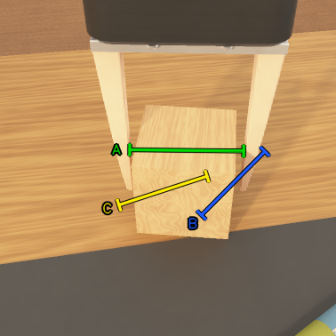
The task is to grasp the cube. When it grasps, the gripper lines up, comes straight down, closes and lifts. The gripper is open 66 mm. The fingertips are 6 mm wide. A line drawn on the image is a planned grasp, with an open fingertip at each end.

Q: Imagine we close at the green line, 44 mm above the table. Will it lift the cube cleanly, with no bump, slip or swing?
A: Yes
